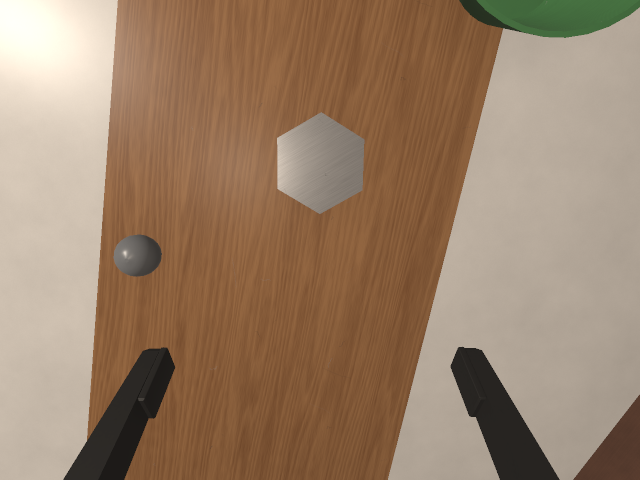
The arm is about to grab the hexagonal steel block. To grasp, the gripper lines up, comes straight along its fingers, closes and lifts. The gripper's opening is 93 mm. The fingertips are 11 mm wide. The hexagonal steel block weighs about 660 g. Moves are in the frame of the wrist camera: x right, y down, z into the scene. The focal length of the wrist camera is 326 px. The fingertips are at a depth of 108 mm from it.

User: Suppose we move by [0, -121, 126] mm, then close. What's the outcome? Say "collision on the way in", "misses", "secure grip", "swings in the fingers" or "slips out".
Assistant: misses

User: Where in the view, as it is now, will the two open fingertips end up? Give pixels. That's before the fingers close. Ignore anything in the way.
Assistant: [252, 124] and [382, 126]
